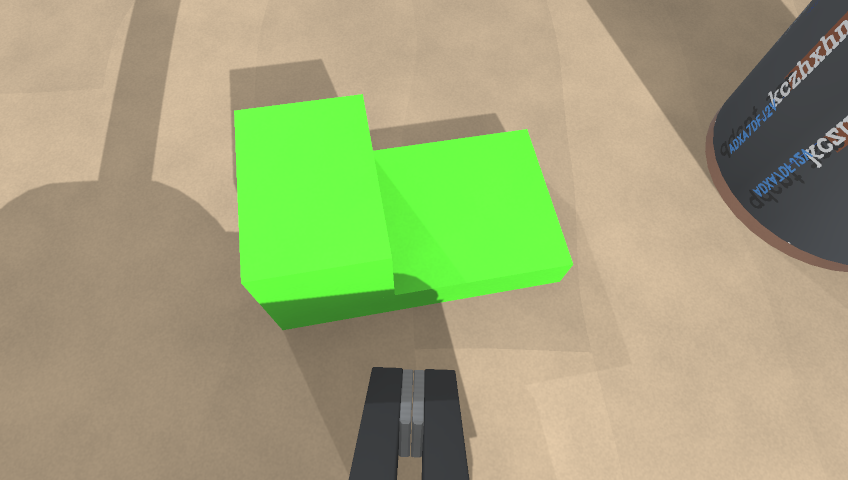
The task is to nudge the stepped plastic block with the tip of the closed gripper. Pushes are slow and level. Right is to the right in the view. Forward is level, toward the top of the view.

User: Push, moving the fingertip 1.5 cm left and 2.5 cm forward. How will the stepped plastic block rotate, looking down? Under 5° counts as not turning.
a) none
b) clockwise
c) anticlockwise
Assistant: b
